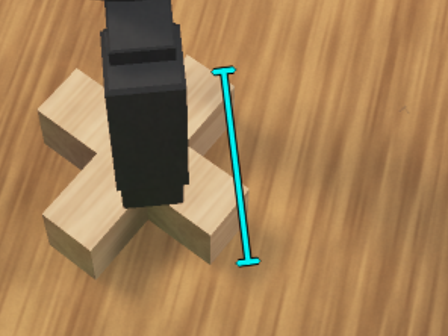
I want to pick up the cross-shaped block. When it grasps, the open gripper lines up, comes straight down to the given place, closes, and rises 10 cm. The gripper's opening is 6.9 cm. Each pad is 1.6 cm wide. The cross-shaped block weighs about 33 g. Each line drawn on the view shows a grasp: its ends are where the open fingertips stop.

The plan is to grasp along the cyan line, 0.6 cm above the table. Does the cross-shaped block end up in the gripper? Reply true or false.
false
